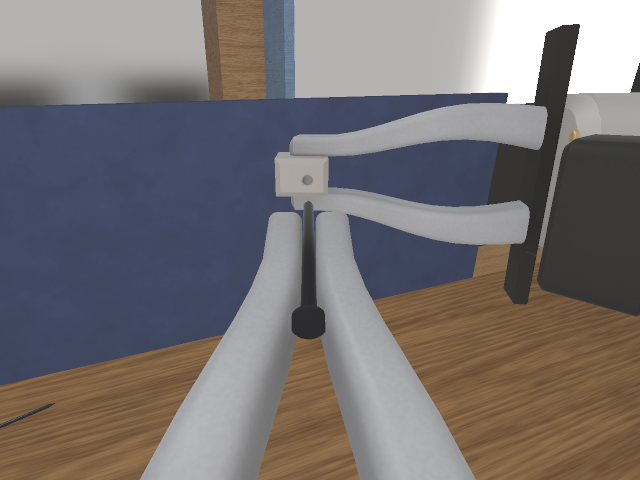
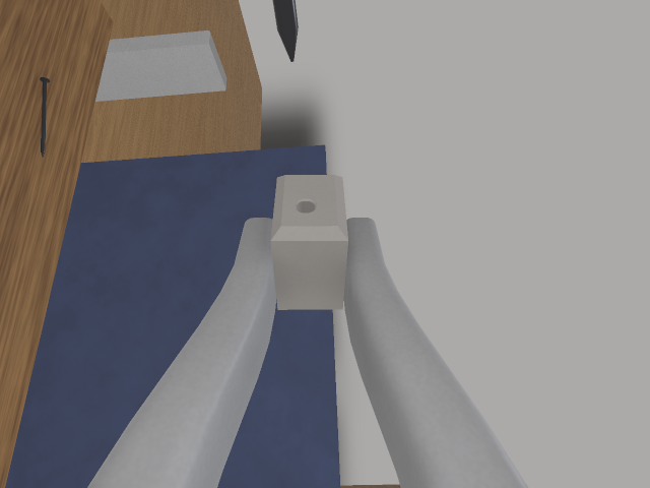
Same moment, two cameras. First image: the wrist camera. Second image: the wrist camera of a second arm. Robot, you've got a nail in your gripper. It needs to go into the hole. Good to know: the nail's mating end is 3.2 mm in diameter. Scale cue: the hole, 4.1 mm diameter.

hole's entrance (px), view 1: [307, 180]
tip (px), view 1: [308, 201]
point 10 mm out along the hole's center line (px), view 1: [307, 185]
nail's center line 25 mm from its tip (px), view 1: [308, 230]
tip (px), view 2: [292, 61]
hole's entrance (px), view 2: [305, 205]
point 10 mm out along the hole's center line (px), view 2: [304, 165]
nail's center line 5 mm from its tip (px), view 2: [287, 27]
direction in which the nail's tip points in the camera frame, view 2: [0.10, 0.70, 0.70]
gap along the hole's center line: 29.6 mm
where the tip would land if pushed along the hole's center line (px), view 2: [297, 207]
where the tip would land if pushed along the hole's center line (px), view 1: [308, 184]
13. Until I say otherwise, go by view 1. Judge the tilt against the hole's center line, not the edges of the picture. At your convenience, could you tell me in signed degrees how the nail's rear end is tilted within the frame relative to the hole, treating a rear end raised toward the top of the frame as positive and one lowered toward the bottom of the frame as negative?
-5.9°
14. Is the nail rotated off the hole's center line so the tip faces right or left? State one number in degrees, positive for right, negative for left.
-0.3
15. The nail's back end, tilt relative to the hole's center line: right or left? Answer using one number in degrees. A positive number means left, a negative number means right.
-0.3
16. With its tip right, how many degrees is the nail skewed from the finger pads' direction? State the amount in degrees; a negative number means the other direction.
-0.4
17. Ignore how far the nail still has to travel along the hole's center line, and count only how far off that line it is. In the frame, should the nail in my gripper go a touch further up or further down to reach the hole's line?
up
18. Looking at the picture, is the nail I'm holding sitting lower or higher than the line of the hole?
lower
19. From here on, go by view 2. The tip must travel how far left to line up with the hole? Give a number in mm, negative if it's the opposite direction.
-1.7
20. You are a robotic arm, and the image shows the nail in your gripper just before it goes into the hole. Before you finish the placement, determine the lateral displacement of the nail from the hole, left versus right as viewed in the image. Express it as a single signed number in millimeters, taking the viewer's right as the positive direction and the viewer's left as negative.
-1.7 mm
